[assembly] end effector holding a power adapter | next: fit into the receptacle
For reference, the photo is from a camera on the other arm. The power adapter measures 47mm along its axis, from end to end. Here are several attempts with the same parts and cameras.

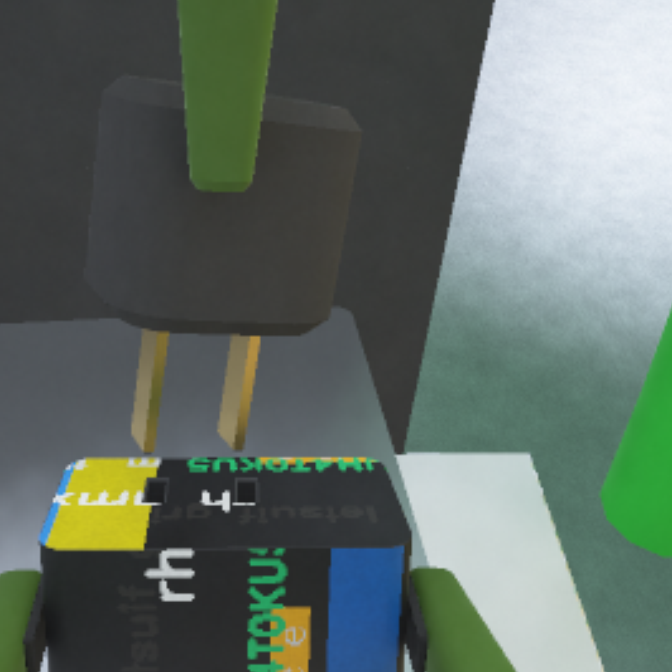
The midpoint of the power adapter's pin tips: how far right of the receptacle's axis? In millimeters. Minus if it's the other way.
-1.9
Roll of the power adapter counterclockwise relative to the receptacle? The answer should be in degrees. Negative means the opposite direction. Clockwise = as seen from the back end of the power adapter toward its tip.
20
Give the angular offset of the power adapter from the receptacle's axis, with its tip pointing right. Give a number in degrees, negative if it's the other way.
-8
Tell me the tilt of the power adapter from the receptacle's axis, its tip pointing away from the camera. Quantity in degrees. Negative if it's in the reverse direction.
0
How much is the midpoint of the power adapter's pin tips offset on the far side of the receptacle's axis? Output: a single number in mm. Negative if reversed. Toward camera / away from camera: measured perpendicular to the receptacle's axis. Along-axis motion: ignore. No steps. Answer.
-0.5
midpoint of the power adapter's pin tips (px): (186, 443)
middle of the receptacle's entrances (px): (201, 489)
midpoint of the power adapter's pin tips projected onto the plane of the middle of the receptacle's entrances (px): (187, 491)

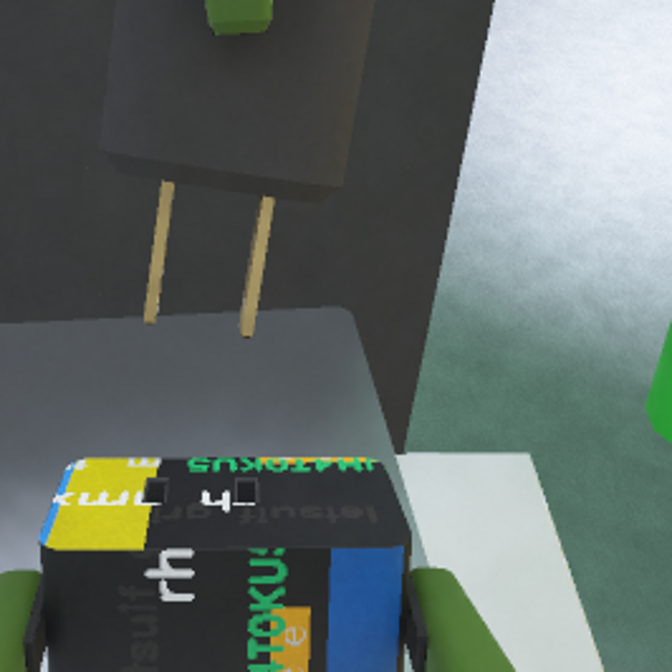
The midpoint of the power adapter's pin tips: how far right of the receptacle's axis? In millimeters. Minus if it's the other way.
-0.3
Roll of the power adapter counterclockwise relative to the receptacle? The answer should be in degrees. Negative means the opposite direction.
1
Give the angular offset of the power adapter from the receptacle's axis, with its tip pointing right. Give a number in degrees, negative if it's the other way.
-9
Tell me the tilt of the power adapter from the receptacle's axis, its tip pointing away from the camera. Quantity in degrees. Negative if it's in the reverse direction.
-4
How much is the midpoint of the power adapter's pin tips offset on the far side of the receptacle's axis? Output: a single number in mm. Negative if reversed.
0.2
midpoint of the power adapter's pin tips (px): (197, 326)
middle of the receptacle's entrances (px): (201, 489)
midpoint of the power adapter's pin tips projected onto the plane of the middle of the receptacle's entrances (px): (199, 489)

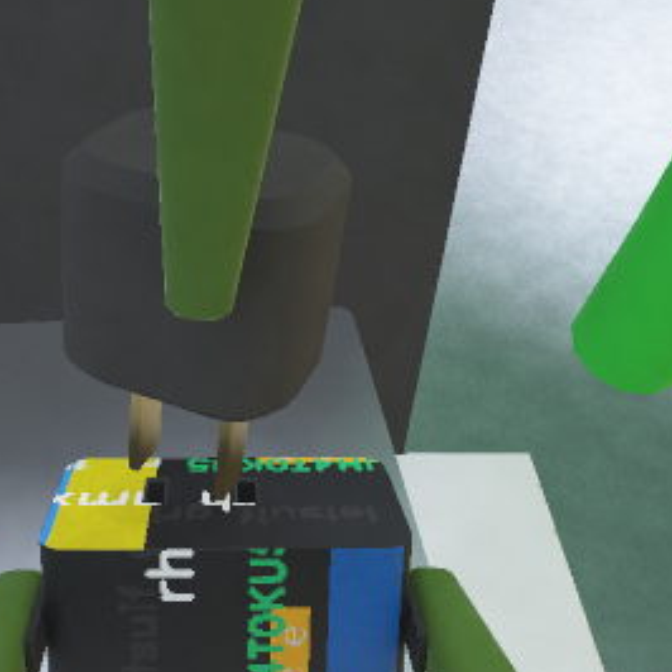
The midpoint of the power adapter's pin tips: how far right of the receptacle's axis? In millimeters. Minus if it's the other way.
-2.3
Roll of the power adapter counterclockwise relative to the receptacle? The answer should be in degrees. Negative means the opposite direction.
-23
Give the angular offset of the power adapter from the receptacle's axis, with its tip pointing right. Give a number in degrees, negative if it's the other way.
-4
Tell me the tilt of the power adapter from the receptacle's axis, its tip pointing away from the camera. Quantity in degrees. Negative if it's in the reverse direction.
16
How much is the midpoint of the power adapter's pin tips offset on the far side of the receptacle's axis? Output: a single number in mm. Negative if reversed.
-0.9
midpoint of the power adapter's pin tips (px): (184, 473)
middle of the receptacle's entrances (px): (201, 489)
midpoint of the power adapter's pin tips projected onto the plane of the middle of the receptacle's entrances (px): (185, 493)

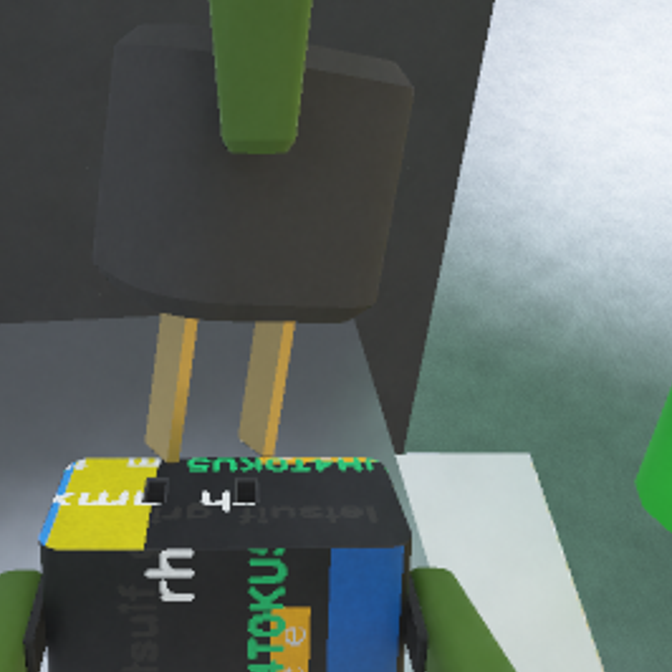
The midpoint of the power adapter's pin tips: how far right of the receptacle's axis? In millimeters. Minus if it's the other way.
1.1
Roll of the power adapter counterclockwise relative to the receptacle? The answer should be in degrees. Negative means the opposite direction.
28
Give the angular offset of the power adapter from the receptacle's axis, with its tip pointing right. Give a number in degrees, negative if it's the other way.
-8
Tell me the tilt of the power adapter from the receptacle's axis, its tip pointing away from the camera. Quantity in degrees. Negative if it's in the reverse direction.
-2
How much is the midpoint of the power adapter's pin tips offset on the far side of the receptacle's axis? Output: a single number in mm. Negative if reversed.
-15.7
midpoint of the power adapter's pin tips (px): (209, 452)
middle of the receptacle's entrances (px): (201, 489)
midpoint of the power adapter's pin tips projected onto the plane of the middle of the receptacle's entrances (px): (210, 545)
